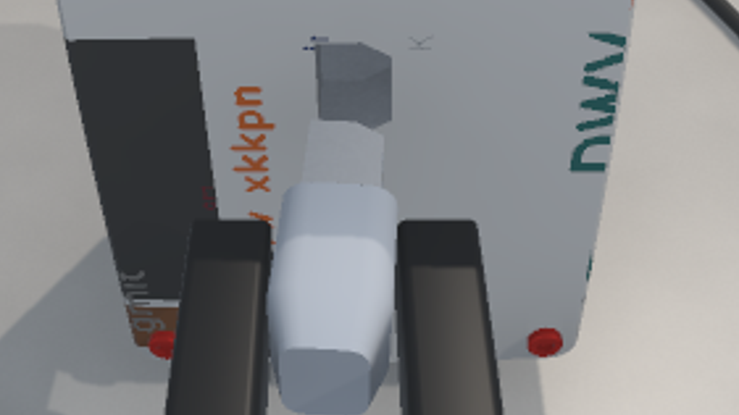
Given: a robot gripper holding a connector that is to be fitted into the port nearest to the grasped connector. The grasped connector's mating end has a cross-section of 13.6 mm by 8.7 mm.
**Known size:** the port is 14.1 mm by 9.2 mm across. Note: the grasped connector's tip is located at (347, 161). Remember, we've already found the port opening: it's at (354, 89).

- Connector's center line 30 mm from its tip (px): (326, 365)
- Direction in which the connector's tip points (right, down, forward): [0.08, -0.63, 0.78]
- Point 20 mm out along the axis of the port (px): (353, 201)
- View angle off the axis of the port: 37°
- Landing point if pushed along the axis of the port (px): (348, 122)
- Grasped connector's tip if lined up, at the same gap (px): (353, 128)

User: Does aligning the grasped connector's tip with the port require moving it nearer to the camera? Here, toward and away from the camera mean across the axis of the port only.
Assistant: Yes

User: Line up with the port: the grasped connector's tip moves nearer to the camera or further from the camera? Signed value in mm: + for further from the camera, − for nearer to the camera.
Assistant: -5.2

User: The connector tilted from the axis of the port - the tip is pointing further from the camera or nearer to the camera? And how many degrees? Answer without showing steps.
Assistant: Nearer, 3°

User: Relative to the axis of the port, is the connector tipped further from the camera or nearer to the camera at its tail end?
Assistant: Further
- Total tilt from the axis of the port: 4°
